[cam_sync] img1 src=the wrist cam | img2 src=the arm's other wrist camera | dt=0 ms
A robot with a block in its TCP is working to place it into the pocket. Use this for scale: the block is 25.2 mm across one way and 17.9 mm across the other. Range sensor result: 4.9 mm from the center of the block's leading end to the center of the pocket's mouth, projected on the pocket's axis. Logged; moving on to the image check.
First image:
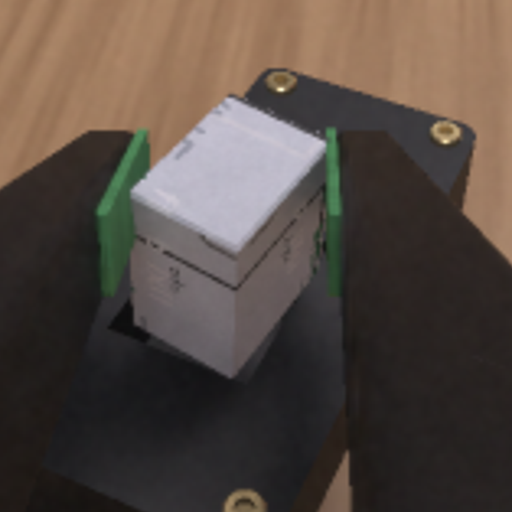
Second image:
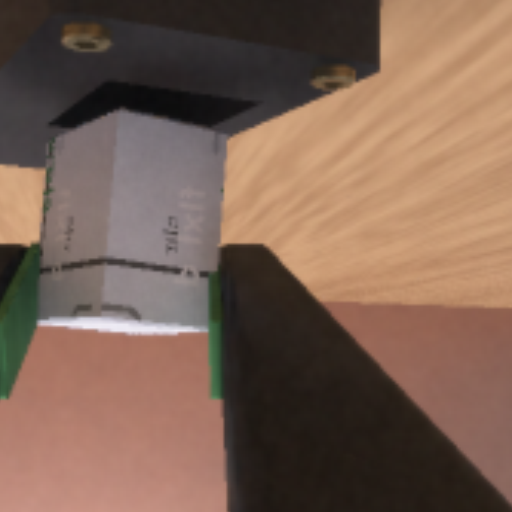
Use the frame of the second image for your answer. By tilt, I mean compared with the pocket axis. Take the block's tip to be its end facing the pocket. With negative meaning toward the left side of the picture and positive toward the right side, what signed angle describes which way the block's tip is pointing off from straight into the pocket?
+3°
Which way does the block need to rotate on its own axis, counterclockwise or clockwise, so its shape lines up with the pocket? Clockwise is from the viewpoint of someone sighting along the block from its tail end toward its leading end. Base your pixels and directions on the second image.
Counterclockwise
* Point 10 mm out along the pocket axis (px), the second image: [145, 175]
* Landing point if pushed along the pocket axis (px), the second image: [136, 103]
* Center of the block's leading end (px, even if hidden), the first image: [229, 297]
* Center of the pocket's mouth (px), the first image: [223, 283]
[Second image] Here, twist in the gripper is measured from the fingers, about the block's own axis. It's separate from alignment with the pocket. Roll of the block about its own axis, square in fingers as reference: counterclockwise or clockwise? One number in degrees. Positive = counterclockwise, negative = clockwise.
-31
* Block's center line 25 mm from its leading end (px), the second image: [121, 295]
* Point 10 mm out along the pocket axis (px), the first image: [221, 242]
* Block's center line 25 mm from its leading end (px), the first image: [233, 188]
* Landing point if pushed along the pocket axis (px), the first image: [229, 316]
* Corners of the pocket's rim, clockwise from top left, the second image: [45, 125], [107, 79], [263, 102], [179, 142]
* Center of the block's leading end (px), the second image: [134, 134]
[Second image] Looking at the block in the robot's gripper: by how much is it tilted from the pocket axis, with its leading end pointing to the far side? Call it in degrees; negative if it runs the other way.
1
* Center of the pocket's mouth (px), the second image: [147, 114]
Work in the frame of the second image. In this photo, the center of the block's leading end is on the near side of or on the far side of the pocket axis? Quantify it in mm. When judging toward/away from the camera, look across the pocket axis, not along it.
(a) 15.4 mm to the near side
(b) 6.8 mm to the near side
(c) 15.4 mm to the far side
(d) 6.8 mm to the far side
b
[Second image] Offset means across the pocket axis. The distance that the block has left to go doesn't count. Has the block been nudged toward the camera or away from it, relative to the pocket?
Toward it
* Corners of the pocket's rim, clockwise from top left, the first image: [202, 197], [330, 242], [247, 384], [106, 328]
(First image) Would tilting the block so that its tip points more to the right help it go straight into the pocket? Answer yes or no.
yes
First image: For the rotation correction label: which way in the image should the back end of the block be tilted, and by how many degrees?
Left, 2°
